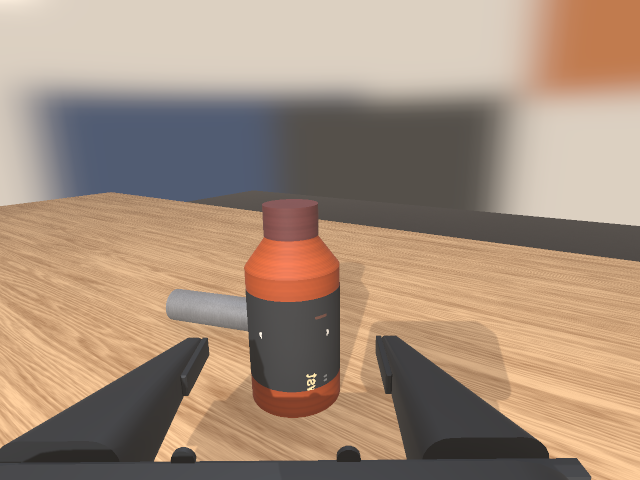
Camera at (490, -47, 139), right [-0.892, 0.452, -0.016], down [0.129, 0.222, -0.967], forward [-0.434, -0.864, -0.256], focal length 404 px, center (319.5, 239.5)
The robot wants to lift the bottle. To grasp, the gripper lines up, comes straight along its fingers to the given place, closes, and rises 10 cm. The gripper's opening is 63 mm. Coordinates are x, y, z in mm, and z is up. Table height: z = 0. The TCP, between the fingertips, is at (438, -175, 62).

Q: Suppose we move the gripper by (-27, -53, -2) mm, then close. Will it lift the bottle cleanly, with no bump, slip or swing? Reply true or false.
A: true
